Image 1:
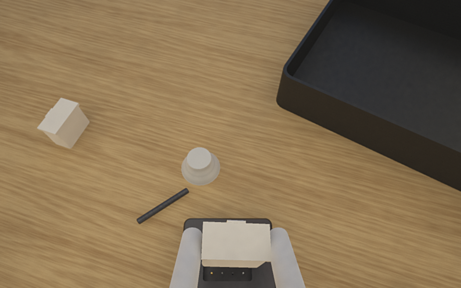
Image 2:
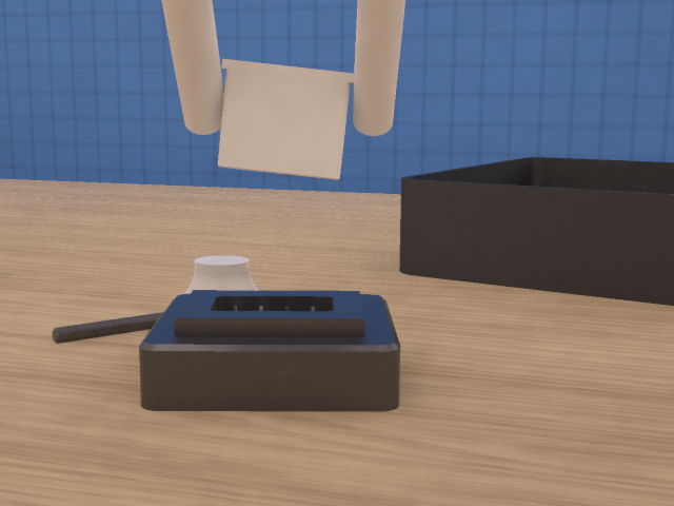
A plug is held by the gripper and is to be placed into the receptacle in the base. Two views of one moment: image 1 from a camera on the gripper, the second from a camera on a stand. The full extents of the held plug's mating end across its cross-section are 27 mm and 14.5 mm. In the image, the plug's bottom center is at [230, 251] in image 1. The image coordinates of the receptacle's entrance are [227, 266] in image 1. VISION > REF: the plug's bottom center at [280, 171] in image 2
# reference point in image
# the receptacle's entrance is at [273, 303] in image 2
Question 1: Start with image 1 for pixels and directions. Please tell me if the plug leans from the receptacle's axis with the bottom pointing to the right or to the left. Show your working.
Bottom at [230, 251]
20 mm back along its center line: [235, 242]
If it were straight, that would be at [231, 242]
The difference has a component of 4.8 px to the right
At about 2.37 px/mm, that's 4.8 / 2.37 = 2.0 mm
Its back end leans asin(2.0 / 20) = 6° that way, so its bottom points to the left
Answer: left

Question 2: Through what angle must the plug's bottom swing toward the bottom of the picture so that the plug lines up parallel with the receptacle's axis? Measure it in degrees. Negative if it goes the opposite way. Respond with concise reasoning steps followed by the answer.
Bottom at [230, 251]
20 mm back along its center line: [235, 242]
If it were straight, that would be at [231, 242]
The difference has a component of 0.2 px toward the top of the picture
At about 2.43 px/mm, that's 0.2 / 2.43 = 0.1 mm
Its back end leans asin(0.1 / 20) = 0° that way
Answer: 0

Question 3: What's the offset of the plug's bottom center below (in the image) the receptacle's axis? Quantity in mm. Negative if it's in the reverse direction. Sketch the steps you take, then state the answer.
Bottom at [230, 251], receptacle at [227, 266]
Gap along the axis ≈ 29.9 mm
Pushed straight in, it lands at [230, 260]
Its miss has a component of 6.6 px toward the top of the picture
Scale that way ≈ 1.87 px/mm
Offset = 6.6 / 1.87 = 3.5 mm
Answer: -3.5
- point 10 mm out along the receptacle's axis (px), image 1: [227, 264]
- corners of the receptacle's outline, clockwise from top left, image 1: [203, 253], [251, 253], [252, 281], [202, 281]
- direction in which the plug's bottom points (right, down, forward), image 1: [-0.10, 0.48, 0.87]
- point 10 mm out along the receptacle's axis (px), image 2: [273, 260]
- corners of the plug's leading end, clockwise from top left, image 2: [216, 166], [224, 162], [339, 175], [339, 180]
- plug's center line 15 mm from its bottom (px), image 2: [286, 104]
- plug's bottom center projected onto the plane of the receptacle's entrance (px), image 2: [280, 300]
